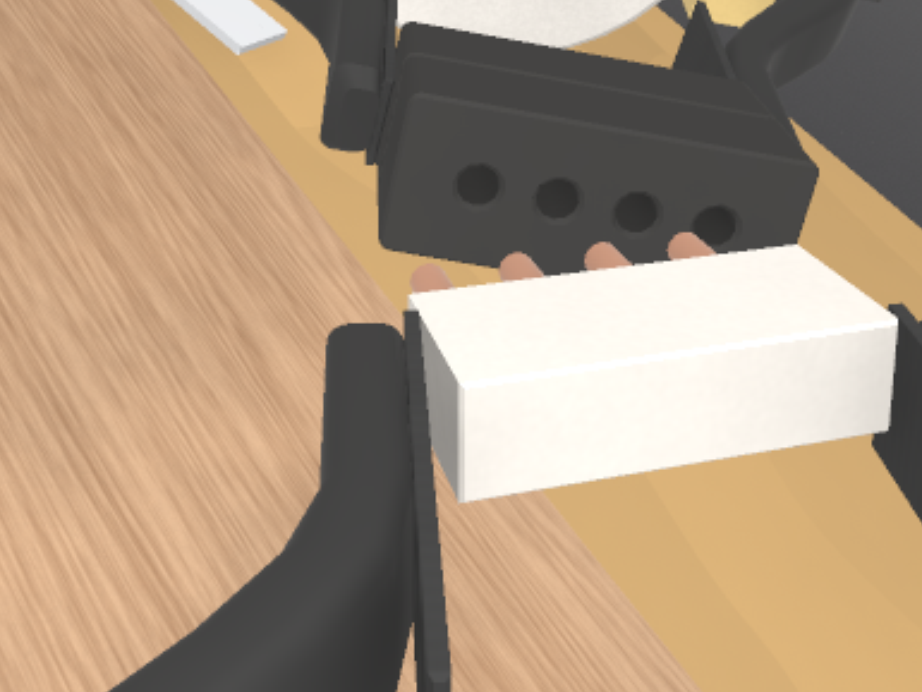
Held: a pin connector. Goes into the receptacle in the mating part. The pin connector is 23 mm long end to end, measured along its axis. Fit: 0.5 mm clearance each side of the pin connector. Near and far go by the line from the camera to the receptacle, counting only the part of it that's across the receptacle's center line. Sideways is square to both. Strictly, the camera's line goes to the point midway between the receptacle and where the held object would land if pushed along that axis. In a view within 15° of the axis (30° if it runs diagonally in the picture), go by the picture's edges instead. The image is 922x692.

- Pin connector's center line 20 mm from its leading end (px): x=664, y=384
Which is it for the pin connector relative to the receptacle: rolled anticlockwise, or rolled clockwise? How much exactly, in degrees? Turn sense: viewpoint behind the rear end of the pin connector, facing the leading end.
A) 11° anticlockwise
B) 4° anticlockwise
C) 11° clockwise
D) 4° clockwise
A
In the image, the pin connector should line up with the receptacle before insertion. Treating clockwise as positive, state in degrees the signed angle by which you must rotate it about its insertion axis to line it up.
+11°
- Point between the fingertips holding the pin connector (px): x=648, y=377
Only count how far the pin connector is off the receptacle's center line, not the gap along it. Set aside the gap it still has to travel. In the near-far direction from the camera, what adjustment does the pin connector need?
Move it farther from the camera.
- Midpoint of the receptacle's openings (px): x=598, y=208
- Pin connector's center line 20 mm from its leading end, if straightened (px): x=603, y=402
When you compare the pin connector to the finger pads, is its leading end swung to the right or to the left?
Left
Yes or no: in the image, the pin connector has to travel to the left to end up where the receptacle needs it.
No
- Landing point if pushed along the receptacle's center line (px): x=538, y=200
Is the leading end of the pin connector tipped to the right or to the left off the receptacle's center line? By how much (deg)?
Left, 13°
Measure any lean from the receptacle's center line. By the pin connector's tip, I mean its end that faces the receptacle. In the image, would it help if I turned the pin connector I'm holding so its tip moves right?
Yes
